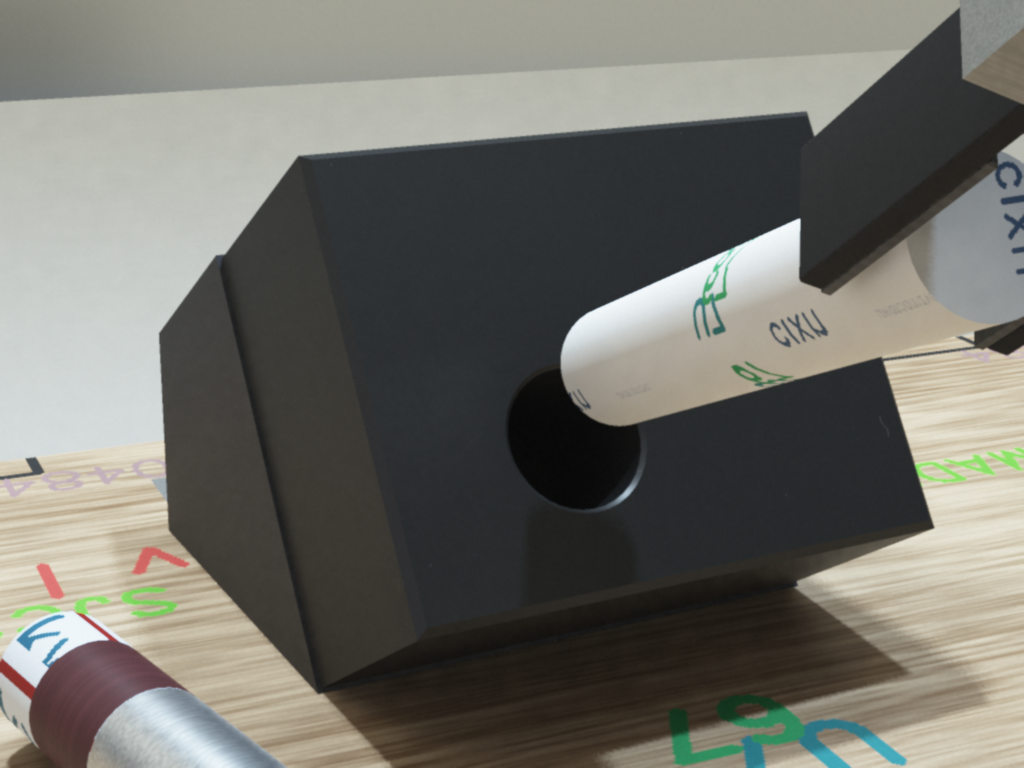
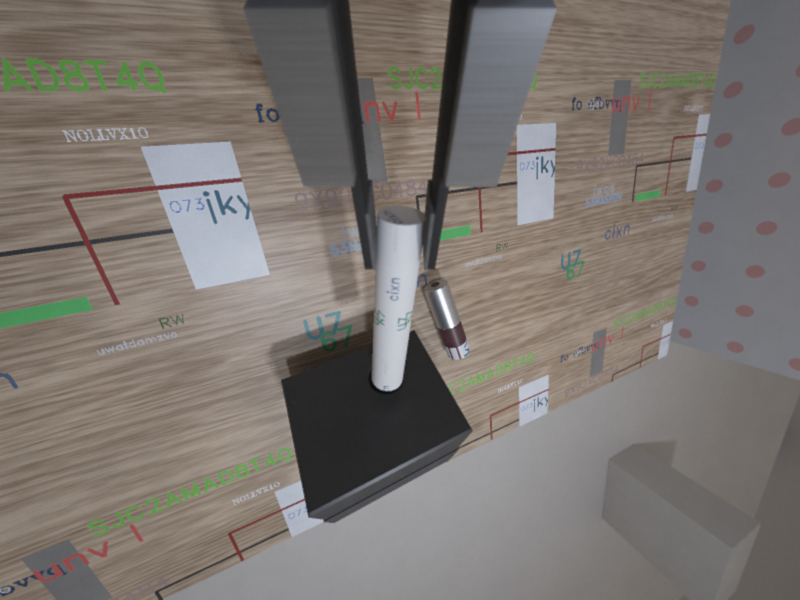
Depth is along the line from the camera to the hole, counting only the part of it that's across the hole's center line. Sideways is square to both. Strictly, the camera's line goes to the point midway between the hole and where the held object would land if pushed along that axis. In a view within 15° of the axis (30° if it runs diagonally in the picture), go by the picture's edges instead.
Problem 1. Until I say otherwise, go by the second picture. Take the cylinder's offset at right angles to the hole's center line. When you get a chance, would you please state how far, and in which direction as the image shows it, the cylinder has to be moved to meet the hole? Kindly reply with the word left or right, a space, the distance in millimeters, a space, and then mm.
left 0.8 mm
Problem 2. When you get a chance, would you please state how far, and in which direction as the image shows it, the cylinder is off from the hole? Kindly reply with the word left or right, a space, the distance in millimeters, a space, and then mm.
right 0.8 mm
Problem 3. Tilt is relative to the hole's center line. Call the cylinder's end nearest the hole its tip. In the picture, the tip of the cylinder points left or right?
left
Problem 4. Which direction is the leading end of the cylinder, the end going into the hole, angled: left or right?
left
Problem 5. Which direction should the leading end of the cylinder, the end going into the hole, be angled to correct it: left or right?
right
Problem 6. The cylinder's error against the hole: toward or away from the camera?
Toward
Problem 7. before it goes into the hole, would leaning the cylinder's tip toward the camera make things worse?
yes
